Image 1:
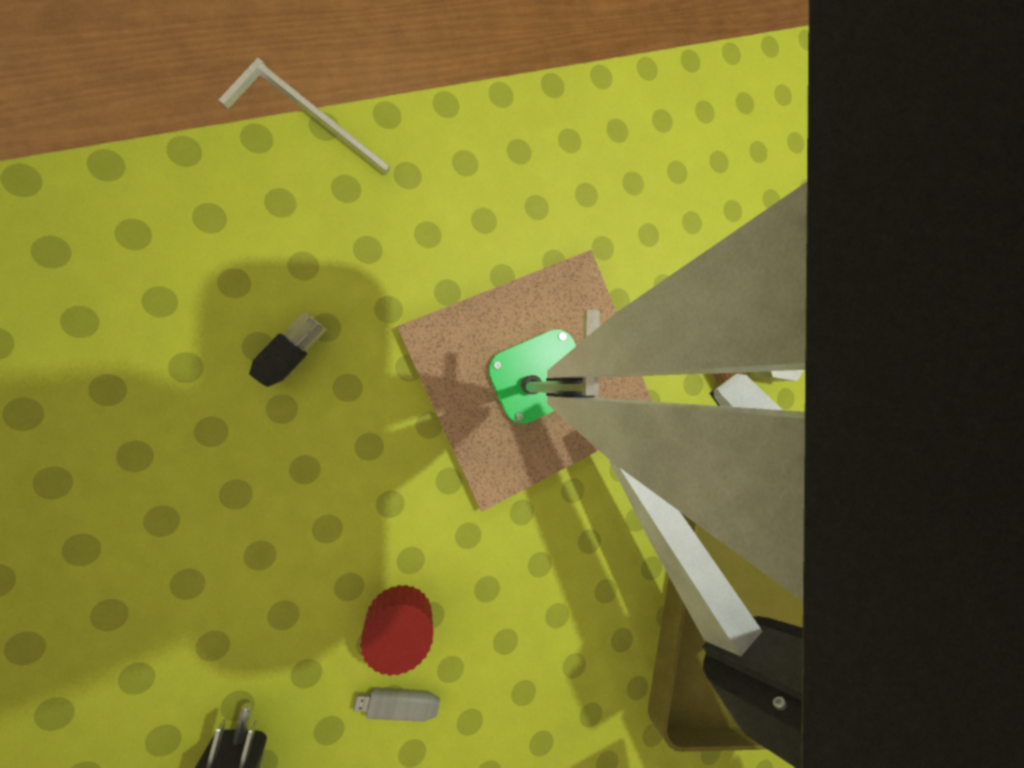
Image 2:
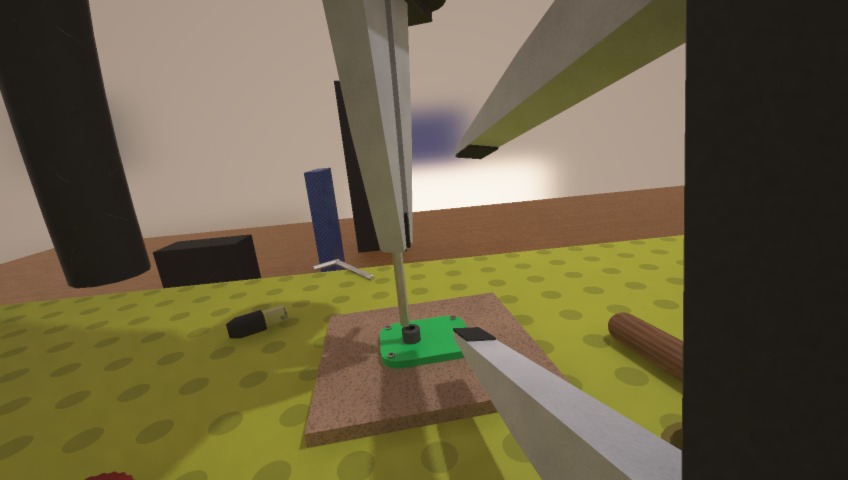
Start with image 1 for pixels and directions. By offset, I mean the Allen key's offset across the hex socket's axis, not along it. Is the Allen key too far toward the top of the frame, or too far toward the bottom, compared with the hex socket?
Too far toward the bottom
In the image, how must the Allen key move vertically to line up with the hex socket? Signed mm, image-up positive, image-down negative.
+1.1 mm
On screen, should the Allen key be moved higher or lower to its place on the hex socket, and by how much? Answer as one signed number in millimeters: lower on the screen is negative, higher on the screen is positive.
+1.1 mm
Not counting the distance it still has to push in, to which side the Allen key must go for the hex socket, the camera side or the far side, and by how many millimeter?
To the far side, 2.5 mm.
